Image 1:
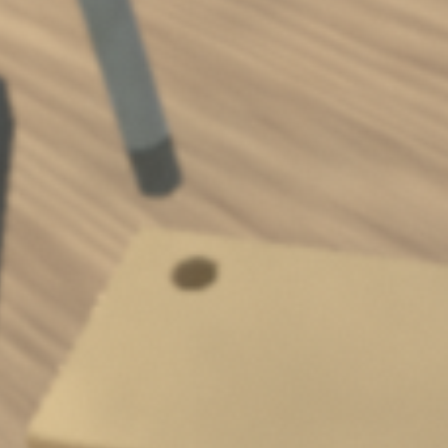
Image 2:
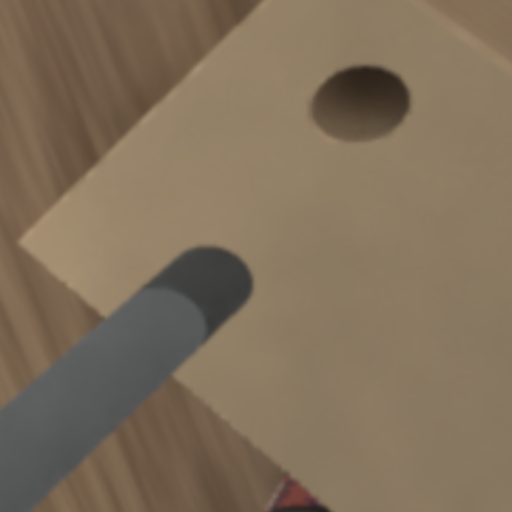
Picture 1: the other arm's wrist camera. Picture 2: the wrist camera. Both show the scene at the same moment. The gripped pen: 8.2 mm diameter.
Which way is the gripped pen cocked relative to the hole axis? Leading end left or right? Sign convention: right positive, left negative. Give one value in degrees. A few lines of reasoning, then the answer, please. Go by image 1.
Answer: Leading end at (162, 187)
30 mm back along its center line: (118, 44)
If it were straight, that would be at (132, 44)
The difference has a component of 14.0 px left
At about 6.19 px/mm, that's 14.0 / 6.19 = 2.3 mm
Its tail end leans asin(2.3 / 30) = 4° that way, so its leading end points right
Answer: +4

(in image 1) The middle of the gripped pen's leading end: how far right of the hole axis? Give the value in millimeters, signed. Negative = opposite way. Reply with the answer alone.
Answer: -2.7

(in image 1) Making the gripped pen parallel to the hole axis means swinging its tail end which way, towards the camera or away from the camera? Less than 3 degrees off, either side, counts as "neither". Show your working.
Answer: Leading end at (162, 187)
30 mm back along its center line: (118, 44)
If it were straight, that would be at (132, 44)
The difference has a component of 3.6 px away from the camera
At about 3.38 px/mm, that's 3.6 / 3.38 = 1.1 mm
Its tail end leans asin(1.1 / 30) = 2° that way, so its leading end points towards the camera
Answer: neither

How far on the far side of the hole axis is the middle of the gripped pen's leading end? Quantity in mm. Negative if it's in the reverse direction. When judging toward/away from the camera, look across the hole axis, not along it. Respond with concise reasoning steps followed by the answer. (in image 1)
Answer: Image 1: leading end at (162, 187), hole at (194, 273)
Image 2: leading end at (213, 277), hole at (358, 106)
Let g be the gap along the axis, d the offset away from image 1's camera, and s the offset to the right in image 1
s ≈ -2.7 mm
In image 1 it looks 15.5 mm out along the axis: 0.74 g + 0.67 d = 15.5
In image 2 it looks 19.7 mm out along the axis: 0.42 g - 0.88 d - 0.24 s = 19.7
Solving: g = 28.3 mm, d = -8.1 mm
Answer: -8.1
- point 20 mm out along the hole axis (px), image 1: (178, 191)
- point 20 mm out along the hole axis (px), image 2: (297, 181)
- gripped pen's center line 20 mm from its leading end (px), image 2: (121, 361)
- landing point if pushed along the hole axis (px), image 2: (304, 166)
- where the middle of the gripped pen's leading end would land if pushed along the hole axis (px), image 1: (186, 306)
